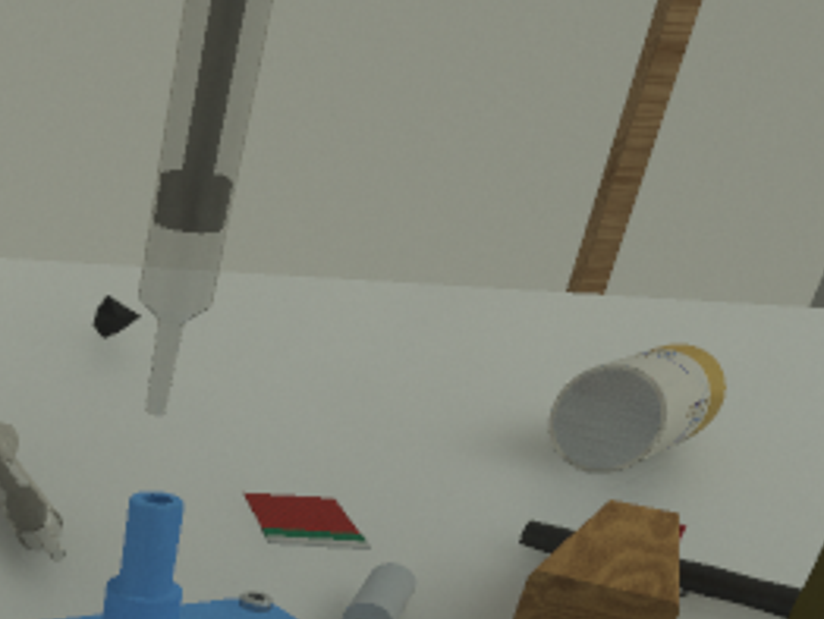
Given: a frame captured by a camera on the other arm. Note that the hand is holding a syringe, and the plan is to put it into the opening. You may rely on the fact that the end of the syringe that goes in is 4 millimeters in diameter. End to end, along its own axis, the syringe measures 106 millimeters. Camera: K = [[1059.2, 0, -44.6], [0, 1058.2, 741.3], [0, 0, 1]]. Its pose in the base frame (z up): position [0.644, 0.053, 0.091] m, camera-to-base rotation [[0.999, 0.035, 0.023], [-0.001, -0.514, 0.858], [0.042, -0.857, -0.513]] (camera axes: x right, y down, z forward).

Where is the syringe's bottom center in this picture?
[155, 412]
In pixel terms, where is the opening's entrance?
[157, 498]
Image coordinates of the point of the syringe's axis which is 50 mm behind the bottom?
[220, 45]
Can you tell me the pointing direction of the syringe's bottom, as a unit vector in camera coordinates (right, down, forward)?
[-0.05, 0.77, 0.63]
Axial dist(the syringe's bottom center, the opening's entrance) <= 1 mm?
no
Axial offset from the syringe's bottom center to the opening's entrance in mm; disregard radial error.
12 mm
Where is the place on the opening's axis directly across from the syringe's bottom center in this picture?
[168, 423]
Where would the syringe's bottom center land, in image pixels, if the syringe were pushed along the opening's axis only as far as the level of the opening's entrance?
[145, 485]
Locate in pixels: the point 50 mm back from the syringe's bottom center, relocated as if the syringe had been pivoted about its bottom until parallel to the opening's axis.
[205, 42]
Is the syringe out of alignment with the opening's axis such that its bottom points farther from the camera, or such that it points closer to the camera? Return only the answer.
farther
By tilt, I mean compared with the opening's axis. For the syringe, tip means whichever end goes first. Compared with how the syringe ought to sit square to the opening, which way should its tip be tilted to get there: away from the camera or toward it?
Toward it
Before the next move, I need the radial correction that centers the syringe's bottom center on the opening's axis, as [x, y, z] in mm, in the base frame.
[1.0, -6.8, 0.0]
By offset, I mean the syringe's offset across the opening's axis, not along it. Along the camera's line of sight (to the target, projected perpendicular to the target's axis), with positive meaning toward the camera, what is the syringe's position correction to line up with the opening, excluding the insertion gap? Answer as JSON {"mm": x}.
{"mm": 7}
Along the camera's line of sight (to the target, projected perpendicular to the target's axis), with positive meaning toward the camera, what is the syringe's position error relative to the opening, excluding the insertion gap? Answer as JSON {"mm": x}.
{"mm": -7}
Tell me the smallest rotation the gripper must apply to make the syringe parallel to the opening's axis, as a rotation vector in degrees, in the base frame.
[-9, -1, 0]
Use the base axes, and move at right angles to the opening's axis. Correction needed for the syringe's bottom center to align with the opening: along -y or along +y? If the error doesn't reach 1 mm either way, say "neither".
-y
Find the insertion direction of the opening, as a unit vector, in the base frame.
[0.00, 0.00, -1.00]
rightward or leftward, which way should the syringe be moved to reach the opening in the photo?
rightward
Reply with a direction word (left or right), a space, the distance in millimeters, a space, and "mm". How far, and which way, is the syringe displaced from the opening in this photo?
left 2 mm
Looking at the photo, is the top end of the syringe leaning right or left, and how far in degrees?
Right, 2°
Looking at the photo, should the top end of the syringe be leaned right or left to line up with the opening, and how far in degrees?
Left, 2°
